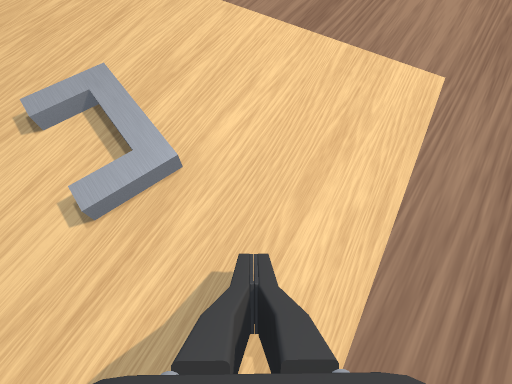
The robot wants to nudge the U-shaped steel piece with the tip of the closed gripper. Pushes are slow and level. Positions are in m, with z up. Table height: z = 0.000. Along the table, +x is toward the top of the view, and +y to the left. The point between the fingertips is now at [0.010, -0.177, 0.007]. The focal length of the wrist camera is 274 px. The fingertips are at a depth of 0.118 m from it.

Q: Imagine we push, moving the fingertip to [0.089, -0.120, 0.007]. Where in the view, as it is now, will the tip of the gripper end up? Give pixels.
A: [152, 129]

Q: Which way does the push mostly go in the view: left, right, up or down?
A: up

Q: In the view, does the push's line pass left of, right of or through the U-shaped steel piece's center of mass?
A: Right of it

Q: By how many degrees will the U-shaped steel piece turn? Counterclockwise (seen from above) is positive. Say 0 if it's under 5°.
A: 13
